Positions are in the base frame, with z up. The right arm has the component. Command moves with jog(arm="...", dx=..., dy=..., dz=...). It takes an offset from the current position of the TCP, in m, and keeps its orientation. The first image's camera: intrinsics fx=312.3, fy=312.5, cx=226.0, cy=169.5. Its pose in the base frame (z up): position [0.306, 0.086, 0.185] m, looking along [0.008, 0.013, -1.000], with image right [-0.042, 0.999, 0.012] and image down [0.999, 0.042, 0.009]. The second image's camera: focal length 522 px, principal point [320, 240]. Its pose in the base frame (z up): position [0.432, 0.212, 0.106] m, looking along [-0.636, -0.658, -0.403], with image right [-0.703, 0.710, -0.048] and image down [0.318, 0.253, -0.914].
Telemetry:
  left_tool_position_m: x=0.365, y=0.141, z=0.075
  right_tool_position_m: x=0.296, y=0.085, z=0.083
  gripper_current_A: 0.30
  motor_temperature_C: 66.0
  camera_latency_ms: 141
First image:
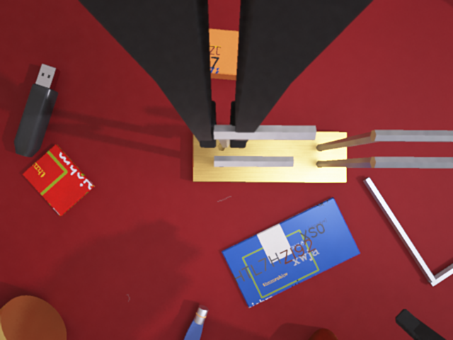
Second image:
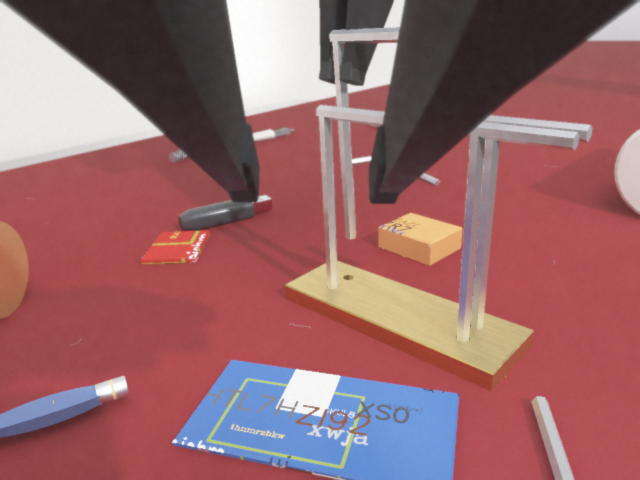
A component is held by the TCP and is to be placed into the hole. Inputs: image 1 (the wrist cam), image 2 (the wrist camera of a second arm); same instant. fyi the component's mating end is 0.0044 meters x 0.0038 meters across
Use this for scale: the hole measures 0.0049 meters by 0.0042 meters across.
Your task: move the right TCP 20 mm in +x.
jog(arm="right", dx=0.020, dy=0.000, dz=0.000)
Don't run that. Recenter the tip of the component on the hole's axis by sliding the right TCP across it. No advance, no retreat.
jog(arm="right", dx=0.000, dy=-0.002, dz=0.000)
